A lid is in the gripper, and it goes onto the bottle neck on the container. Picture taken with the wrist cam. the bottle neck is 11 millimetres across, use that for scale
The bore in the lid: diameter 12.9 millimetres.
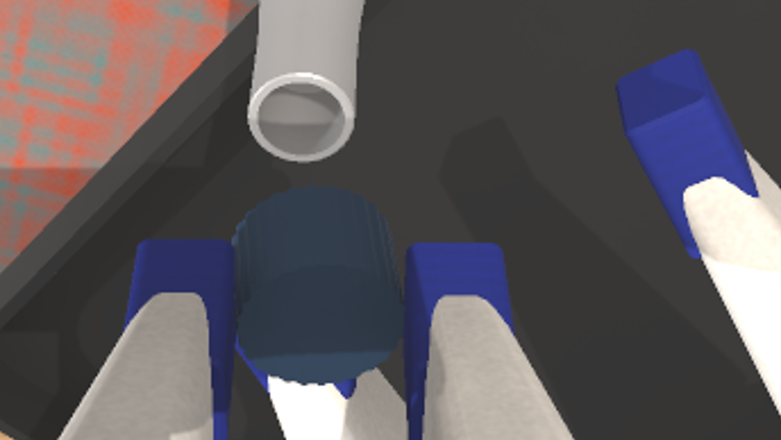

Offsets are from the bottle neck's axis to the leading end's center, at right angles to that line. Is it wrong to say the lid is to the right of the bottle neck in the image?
No
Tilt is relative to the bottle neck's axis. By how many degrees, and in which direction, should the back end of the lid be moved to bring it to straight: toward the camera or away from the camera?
3°, toward the camera
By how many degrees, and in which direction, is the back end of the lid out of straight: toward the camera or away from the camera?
3°, away from the camera
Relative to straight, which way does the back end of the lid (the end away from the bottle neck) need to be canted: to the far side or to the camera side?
Camera side
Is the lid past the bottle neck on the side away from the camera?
Yes
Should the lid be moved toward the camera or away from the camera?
toward the camera
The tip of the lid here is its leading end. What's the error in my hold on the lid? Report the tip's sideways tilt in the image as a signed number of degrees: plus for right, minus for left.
-7°
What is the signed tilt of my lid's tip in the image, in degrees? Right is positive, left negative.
-7°
